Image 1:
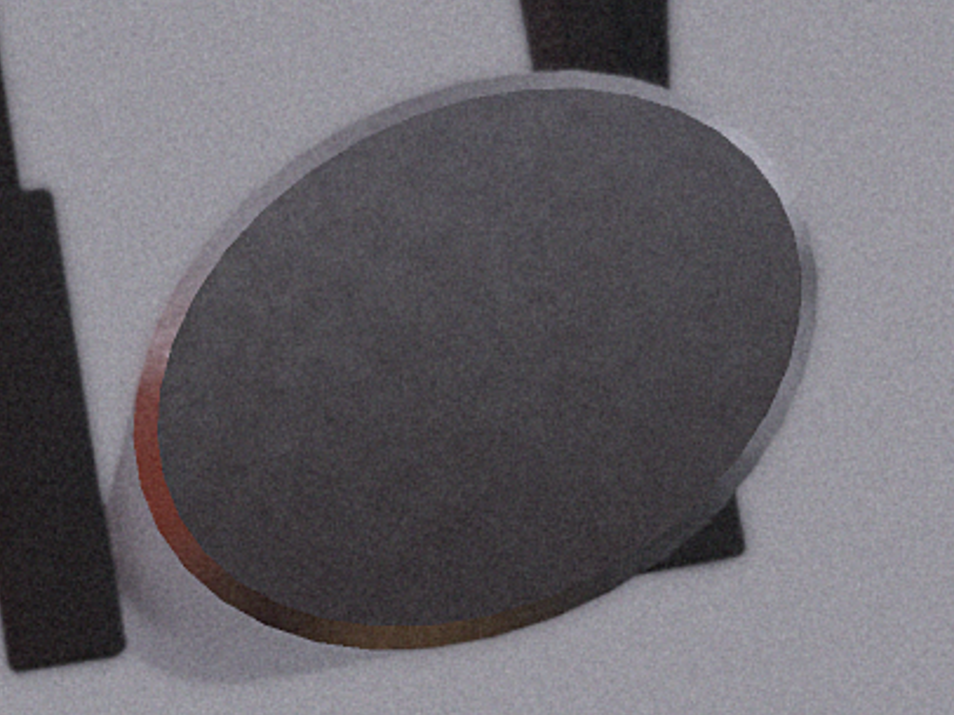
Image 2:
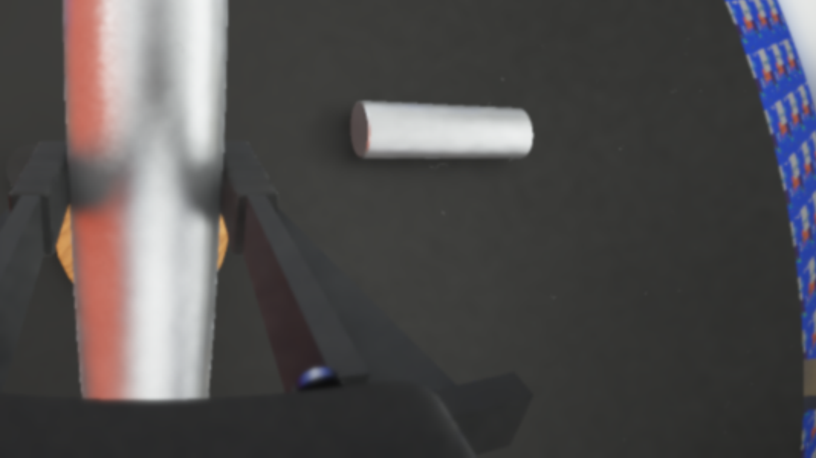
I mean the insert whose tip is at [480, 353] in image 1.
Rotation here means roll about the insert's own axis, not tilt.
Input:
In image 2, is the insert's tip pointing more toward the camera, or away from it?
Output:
away

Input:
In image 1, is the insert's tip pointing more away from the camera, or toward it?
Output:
toward

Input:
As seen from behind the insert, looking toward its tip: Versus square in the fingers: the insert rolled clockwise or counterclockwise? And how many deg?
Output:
19° clockwise
